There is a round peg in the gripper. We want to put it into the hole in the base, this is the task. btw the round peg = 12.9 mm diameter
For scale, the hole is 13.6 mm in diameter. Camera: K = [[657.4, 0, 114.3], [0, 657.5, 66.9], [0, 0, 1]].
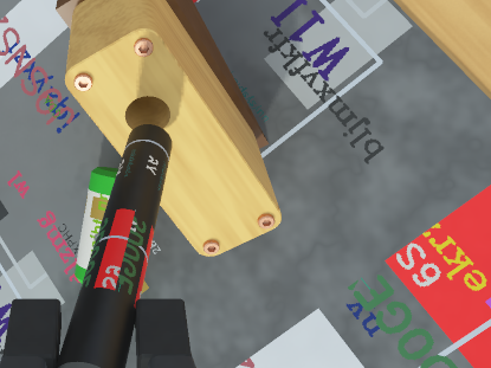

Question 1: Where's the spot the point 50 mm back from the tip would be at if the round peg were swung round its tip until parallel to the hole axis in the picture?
(162, 272)
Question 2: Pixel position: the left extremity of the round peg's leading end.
(128, 142)
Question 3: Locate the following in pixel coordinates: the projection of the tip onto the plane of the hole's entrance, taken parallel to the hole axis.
(148, 125)
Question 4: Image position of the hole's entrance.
(147, 115)
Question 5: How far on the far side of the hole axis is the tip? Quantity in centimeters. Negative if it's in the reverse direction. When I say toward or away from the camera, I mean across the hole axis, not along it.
0.3
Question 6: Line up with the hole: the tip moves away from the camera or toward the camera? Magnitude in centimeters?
Toward, 0.3 cm
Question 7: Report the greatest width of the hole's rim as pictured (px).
45 px
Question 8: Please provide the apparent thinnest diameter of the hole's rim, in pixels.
38 px
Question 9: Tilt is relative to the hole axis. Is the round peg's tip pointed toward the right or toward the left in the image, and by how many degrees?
Toward the right, 12°
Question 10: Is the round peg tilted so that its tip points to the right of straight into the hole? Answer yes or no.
yes
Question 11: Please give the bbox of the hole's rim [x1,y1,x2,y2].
[125, 96, 170, 134]
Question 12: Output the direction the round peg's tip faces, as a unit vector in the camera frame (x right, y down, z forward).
[0.20, -0.48, 0.86]
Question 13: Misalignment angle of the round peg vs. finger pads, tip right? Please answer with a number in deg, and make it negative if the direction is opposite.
12
